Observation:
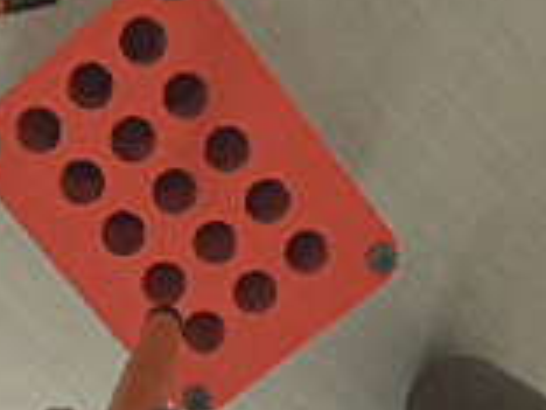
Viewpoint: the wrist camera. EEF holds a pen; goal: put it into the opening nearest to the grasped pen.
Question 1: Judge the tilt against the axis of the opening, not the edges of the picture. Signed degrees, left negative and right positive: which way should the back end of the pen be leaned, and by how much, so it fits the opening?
+4.9°

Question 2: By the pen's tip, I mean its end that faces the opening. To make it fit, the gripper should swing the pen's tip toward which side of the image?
Left

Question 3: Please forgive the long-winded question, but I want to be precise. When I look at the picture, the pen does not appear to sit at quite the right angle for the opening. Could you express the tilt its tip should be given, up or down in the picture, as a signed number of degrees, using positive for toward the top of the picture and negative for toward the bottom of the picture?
+5.7°

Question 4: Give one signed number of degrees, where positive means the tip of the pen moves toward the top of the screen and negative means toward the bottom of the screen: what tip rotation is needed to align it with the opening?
5.7

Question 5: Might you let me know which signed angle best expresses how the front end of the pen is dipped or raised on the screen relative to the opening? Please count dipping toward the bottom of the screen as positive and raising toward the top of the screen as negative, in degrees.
+5.7°

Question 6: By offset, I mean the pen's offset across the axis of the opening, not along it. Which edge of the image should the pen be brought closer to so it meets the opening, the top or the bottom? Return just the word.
top

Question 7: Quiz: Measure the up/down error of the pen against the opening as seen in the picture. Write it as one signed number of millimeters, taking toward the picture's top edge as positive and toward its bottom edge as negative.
-2 mm

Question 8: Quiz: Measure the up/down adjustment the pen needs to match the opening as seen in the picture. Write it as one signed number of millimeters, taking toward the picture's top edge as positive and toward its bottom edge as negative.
+2 mm
